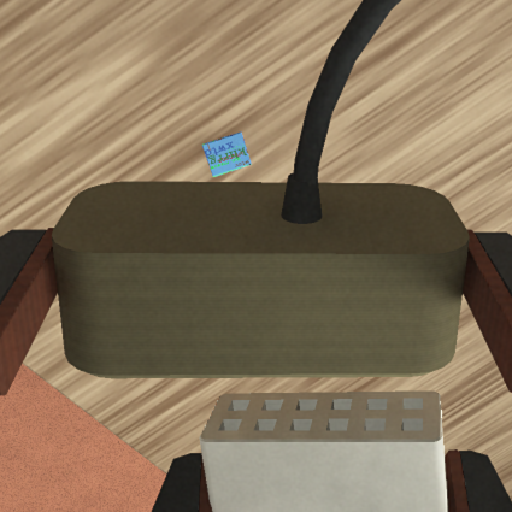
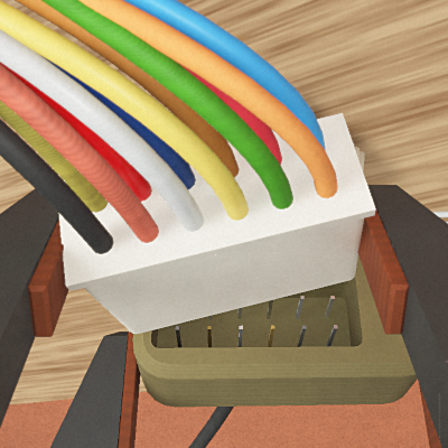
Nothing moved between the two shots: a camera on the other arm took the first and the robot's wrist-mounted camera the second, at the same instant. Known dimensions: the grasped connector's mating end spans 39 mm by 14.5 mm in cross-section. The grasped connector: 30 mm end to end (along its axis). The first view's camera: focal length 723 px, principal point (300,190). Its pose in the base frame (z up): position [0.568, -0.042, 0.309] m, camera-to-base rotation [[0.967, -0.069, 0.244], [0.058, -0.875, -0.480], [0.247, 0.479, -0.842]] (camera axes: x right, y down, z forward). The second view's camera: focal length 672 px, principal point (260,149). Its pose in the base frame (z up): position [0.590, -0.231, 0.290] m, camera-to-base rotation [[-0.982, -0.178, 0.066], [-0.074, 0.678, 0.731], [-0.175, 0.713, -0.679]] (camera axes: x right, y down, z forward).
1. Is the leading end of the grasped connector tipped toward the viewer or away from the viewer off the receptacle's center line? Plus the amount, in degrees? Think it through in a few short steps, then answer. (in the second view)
Leading end at (235,266)
20 mm back along its center line: (220,223)
If it were straight, that would be at (238,207)
The difference has a component of 16.3 px toward the viewer
At about 5.95 px/mm, that's 16.3 / 5.95 = 2.7 mm
Its back end leans asin(2.7 / 20) = 8° that way, so its leading end points away from the viewer
Answer: 8 deg away
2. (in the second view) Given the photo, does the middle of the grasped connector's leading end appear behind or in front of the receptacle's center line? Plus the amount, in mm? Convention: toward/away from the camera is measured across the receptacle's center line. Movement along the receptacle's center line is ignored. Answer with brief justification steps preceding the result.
The second view: leading end at (235,266), receptacle at (257,309)
The first view: leading end at (321,414), receptacle at (298,337)
Let g be the gap along the axis, d the offset away from the second view's camera, and s the offset to the right in the second view
s ≈ -4.5 mm
In the second view it looks 6.6 mm out along the axis: 0.38 g + 0.92 d + 0.04 s = 6.6
In the first view it looks 12.4 mm out along the axis: 0.84 g - 0.54 d + 0.08 s = 12.4
Solving: g = 15.7 mm, d = 0.9 mm
Answer: 0.9 mm behind
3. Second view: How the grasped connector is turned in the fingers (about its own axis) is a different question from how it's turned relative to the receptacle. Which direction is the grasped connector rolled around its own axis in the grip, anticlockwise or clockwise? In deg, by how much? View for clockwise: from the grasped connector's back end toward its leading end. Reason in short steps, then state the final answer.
Across its leading end, its midline runs from (124,294) to (345,239)
Square in the fingers, that would run from (123,271) to (349,261)
So it's rolled about 12° anticlockwise
Answer: 12 deg anticlockwise
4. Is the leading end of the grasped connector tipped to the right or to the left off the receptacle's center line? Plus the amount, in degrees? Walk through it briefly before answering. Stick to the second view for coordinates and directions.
Leading end at (235,266)
20 mm back along its center line: (220,223)
If it were straight, that would be at (238,207)
The difference has a component of 16.1 px to the left
At about 6.82 px/mm, that's 16.1 / 6.82 = 2.4 mm
Its back end leans asin(2.4 / 20) = 7° that way, so its leading end points to the right
Answer: 7 deg right
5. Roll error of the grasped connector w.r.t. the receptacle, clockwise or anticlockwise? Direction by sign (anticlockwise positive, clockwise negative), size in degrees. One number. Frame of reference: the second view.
12
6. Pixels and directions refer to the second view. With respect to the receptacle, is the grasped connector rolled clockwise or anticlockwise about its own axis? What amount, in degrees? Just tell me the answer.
12 deg anticlockwise
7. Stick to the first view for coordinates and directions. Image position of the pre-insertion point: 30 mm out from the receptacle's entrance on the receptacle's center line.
(293,487)
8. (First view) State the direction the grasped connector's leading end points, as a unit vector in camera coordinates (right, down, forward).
[-0.11, -0.96, -0.25]
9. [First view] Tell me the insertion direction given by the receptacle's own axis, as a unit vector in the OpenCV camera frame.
[0.03, -0.93, -0.37]
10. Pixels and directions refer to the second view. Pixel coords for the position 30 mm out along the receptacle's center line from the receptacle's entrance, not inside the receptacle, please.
(266,233)
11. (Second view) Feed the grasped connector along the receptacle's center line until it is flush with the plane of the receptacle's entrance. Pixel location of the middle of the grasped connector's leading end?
(234,302)
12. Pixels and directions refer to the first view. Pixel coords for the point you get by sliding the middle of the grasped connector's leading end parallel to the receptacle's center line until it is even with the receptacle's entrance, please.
(325,333)
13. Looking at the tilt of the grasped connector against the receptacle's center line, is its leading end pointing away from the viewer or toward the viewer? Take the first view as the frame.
Away
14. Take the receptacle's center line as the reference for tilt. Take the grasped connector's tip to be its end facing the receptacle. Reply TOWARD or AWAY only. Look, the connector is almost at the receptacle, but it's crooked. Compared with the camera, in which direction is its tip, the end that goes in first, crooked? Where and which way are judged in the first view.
AWAY
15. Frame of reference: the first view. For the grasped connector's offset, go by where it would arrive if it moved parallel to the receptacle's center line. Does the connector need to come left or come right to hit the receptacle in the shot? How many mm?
Left, 4.3 mm
